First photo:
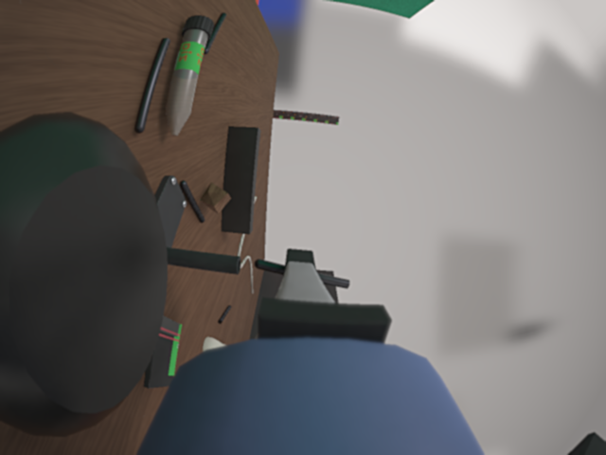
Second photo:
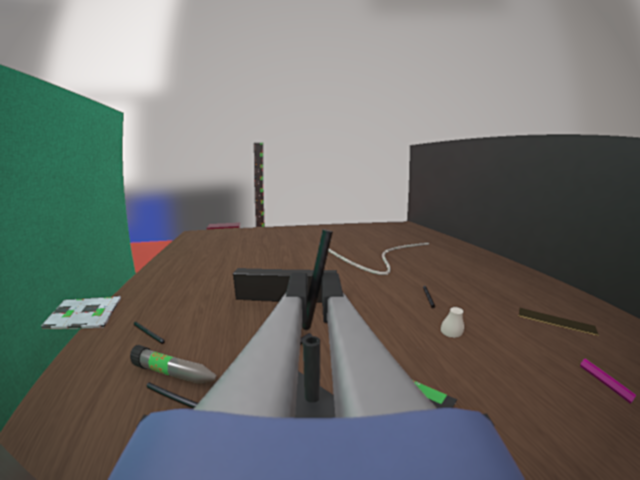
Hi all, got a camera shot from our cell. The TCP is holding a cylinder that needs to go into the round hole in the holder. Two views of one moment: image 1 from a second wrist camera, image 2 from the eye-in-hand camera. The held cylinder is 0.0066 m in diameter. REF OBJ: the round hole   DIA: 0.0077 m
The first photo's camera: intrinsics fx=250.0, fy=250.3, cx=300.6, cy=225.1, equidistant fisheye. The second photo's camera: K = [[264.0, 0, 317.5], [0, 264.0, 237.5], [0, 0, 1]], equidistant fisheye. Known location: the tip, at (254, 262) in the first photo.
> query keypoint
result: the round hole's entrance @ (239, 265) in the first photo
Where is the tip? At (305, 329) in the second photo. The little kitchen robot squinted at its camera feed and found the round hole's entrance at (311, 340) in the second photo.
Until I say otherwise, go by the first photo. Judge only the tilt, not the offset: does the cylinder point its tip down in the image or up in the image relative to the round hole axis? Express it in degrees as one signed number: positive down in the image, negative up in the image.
-8
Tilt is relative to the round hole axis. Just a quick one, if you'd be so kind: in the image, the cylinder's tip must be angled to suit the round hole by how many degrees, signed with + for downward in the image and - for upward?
+8°
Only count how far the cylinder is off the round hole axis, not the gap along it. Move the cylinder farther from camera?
Yes
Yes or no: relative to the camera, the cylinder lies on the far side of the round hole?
No
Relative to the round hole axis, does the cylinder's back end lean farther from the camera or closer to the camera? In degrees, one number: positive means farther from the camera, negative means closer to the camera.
12
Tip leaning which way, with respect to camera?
Toward the camera.
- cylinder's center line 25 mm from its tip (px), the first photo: (291, 271)
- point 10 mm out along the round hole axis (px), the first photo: (254, 267)
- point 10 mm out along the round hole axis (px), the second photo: (311, 328)
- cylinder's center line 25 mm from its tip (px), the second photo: (313, 294)
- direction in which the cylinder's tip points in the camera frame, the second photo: [-0.21, 0.97, 0.11]
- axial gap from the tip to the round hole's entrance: 10.1 mm
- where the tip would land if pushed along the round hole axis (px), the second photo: (305, 342)
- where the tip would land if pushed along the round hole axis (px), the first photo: (238, 260)
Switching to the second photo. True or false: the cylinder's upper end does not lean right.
false
